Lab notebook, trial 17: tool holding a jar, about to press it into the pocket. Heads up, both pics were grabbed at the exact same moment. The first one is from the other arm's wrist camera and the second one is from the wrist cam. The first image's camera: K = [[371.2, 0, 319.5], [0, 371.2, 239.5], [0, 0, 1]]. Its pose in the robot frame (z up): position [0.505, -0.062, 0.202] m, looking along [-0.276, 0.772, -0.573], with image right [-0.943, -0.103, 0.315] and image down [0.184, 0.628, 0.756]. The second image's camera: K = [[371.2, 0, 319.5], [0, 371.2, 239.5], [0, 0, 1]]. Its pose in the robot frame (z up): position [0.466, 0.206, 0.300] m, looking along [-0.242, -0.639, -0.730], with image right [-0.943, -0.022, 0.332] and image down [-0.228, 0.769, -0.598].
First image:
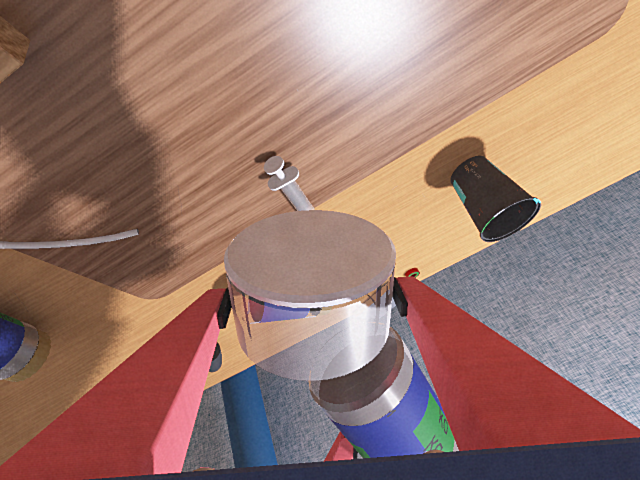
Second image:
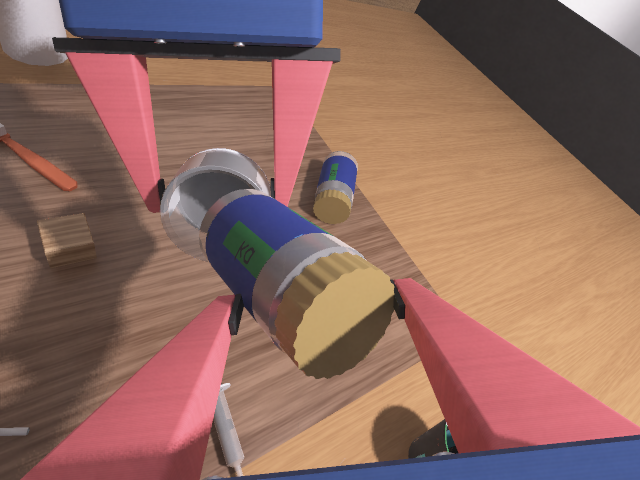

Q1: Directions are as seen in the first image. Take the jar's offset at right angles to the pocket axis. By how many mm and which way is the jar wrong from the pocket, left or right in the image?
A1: 15.5 mm right

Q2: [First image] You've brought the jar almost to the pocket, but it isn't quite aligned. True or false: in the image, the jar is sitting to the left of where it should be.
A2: False

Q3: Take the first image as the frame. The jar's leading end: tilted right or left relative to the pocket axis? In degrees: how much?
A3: Left, 28°

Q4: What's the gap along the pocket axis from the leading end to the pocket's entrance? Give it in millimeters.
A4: 20.5 mm

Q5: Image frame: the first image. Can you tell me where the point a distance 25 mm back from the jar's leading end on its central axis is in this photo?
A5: (377, 395)

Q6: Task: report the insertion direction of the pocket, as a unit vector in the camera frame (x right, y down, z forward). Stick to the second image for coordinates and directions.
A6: [-0.10, -0.49, 0.87]

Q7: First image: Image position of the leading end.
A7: (352, 359)

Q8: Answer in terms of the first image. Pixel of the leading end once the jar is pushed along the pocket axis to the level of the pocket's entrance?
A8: (353, 322)

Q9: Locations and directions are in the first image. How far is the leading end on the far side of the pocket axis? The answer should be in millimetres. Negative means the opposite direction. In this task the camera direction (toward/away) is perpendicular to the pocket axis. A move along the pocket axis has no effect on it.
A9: -1.6

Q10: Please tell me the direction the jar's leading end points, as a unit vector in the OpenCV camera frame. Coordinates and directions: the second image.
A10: [-0.56, -0.38, 0.74]

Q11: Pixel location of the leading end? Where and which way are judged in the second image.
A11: (242, 230)

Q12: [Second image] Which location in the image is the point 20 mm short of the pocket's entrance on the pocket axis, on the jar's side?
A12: (211, 235)

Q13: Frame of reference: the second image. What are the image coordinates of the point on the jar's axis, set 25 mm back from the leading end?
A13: (264, 250)

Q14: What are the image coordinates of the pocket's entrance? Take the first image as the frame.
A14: (313, 319)

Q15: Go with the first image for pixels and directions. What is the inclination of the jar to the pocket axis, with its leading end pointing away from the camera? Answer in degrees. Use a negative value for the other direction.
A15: 1

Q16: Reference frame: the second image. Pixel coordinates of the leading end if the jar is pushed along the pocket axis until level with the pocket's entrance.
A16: (244, 213)

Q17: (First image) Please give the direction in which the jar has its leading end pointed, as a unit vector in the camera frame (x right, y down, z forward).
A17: [-0.49, -0.77, -0.41]

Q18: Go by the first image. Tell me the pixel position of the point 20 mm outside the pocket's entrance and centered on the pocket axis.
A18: (314, 355)

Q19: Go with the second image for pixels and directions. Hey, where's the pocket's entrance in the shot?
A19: (216, 218)
